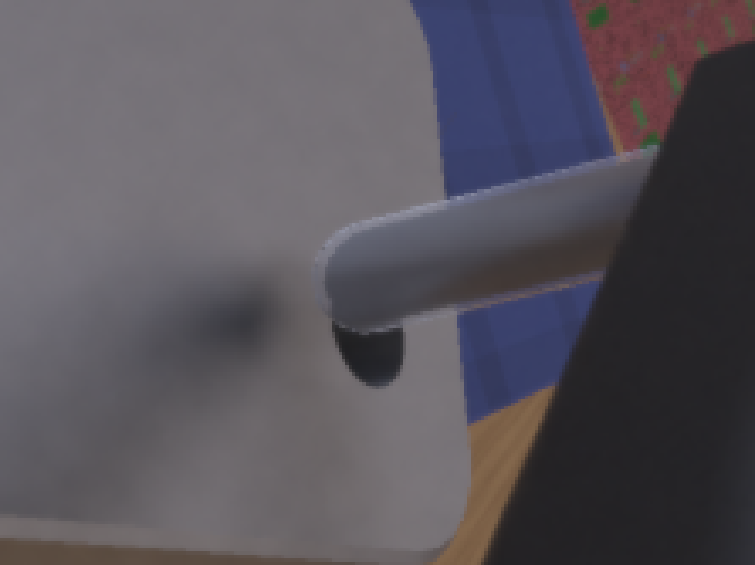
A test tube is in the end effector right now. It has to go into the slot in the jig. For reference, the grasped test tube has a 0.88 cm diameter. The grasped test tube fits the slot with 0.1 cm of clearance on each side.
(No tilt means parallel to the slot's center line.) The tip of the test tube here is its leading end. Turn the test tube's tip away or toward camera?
toward
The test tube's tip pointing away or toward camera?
away
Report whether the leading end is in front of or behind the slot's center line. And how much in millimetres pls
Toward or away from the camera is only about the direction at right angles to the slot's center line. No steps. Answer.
in front, 8.5 mm
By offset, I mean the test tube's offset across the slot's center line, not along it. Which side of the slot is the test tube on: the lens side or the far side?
the lens side
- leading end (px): [325, 287]
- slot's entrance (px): [368, 325]
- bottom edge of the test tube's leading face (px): [330, 312]
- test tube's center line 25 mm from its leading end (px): [600, 219]
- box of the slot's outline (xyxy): [330, 265, 404, 388]
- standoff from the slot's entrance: 2.5 mm
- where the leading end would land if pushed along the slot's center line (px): [299, 296]
